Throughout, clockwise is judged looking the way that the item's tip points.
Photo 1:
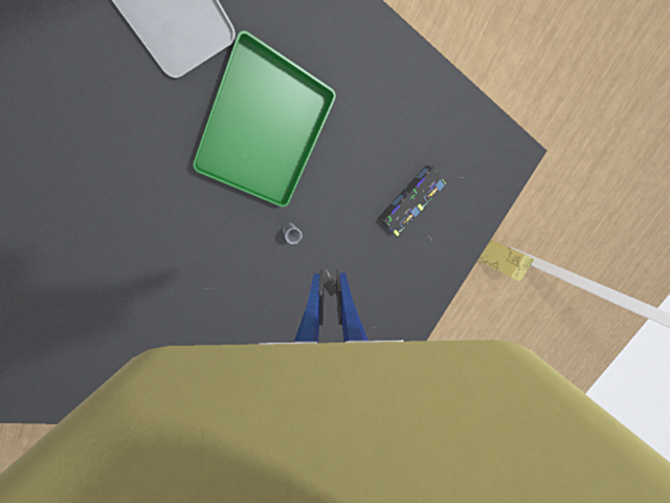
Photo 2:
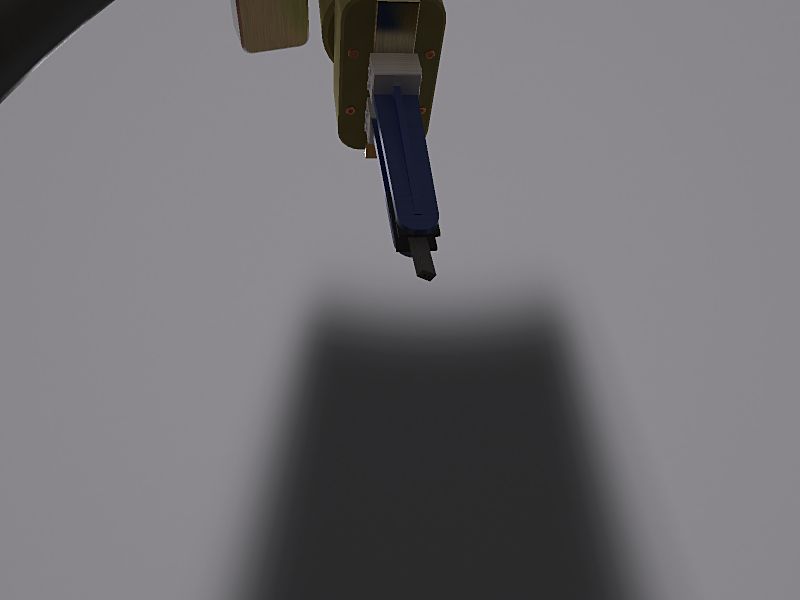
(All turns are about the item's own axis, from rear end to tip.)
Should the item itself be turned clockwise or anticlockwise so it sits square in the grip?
clockwise
